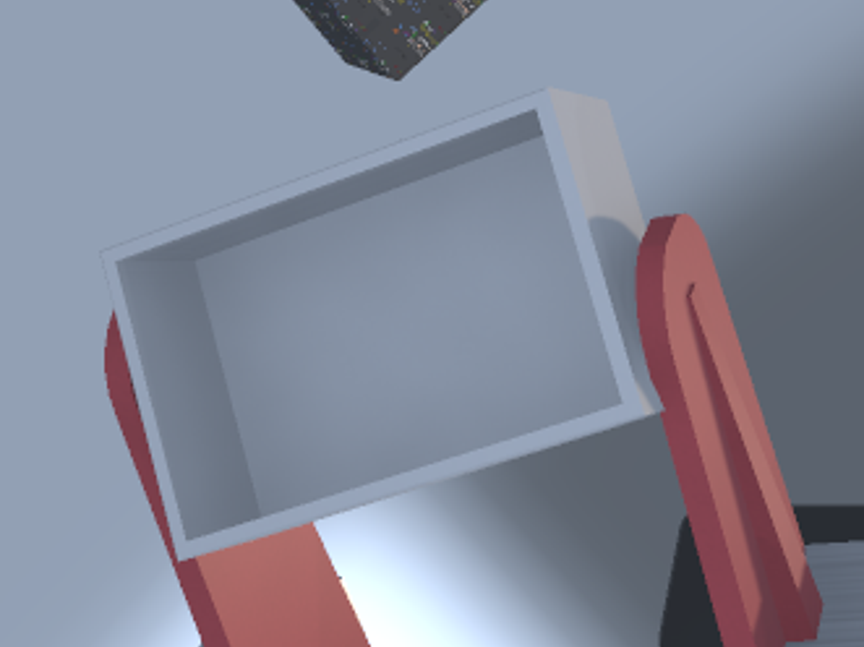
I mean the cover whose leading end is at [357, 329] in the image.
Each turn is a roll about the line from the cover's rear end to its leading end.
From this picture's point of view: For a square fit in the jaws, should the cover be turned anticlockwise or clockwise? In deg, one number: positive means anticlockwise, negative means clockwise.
-12
